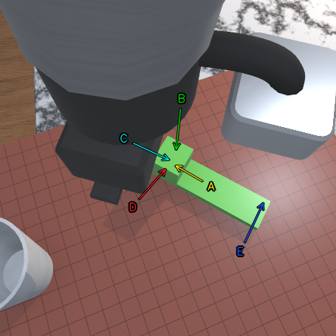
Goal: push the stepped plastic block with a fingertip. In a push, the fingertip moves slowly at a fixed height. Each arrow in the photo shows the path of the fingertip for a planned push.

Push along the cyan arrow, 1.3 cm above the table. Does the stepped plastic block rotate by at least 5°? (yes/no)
no
